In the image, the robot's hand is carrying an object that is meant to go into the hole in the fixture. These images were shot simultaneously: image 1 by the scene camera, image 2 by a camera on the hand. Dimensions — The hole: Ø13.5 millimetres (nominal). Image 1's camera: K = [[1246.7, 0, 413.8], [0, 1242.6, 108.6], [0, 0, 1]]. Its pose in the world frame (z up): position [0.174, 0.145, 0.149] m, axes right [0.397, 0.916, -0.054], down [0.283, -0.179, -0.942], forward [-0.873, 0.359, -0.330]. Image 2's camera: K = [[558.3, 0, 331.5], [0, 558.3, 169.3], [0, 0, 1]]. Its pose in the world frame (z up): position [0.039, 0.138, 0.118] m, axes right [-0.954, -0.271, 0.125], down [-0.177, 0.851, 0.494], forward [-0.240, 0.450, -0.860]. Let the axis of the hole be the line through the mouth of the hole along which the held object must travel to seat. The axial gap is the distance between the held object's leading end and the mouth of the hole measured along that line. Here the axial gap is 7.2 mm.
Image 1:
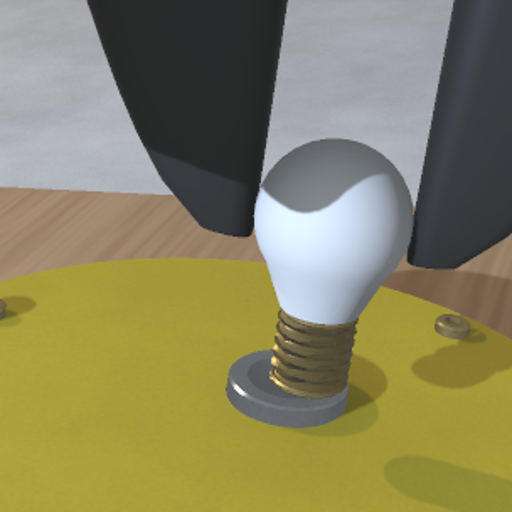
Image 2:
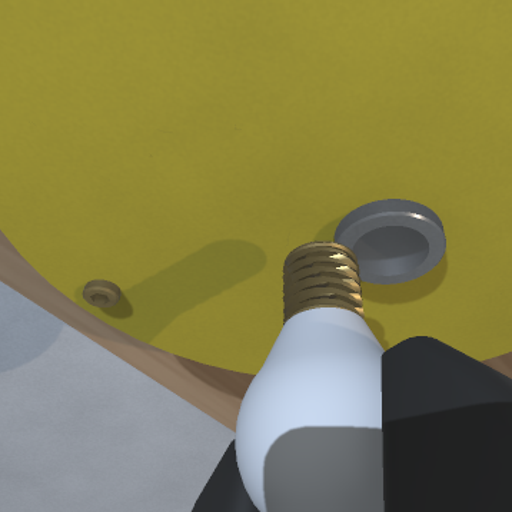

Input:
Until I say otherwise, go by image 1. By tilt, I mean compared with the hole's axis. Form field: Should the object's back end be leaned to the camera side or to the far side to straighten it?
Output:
The back end should be leaned 2° to the camera side.
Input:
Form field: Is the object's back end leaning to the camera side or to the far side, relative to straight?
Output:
The back end leans 2° to the far side.
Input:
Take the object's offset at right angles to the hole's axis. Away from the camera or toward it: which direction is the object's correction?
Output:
Away from the camera.
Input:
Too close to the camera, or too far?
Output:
Too close.
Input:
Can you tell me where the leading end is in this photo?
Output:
(308, 380)
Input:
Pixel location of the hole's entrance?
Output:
(289, 377)
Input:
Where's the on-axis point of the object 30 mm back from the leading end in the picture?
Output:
(338, 191)
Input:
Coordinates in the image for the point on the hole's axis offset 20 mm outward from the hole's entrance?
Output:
(307, 264)
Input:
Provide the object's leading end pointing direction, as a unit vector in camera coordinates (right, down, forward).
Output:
[-0.16, 0.96, 0.23]
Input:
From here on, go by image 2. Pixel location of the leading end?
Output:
(320, 263)
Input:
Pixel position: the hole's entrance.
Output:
(390, 251)
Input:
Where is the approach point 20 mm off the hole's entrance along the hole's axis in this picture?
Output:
(404, 357)
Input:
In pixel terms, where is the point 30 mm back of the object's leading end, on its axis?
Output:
(331, 468)
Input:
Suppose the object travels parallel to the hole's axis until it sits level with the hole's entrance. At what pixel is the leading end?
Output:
(320, 228)
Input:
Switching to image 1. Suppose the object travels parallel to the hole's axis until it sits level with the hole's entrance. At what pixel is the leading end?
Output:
(301, 423)
